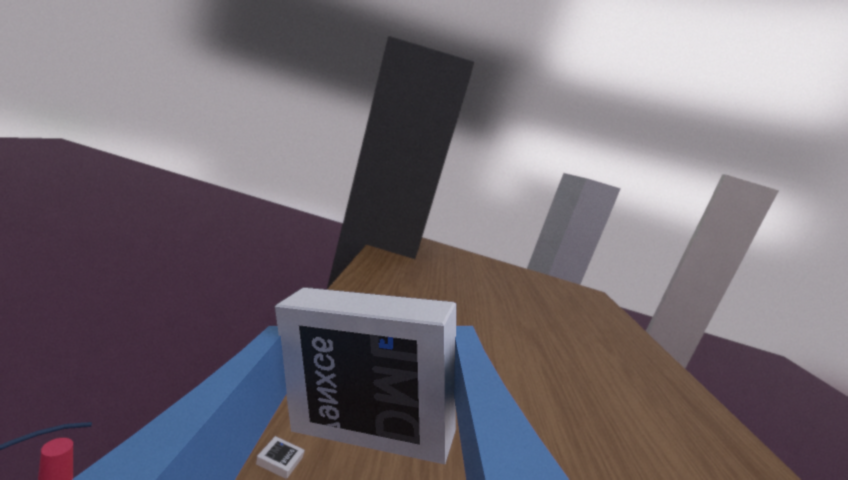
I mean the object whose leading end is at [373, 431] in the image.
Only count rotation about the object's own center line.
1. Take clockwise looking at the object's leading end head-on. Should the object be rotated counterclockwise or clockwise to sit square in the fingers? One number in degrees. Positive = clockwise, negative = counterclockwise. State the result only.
17
